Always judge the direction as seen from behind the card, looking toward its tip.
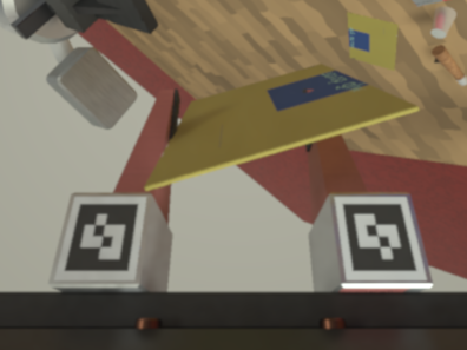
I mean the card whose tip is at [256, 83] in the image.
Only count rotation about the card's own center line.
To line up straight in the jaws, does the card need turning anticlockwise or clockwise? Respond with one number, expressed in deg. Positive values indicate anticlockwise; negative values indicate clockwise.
-16
